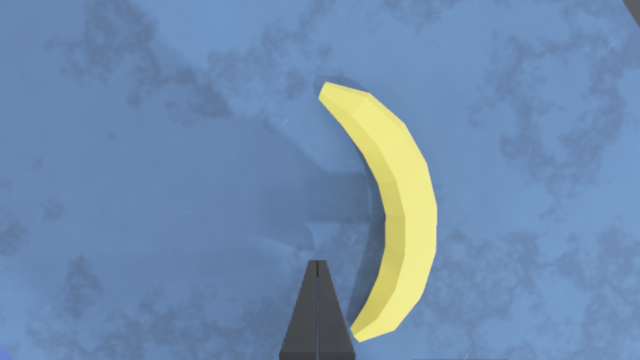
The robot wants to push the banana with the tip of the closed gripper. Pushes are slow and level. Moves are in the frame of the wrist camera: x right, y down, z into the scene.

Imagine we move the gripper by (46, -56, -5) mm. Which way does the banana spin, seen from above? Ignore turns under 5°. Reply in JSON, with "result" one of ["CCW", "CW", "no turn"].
{"result": "CW"}
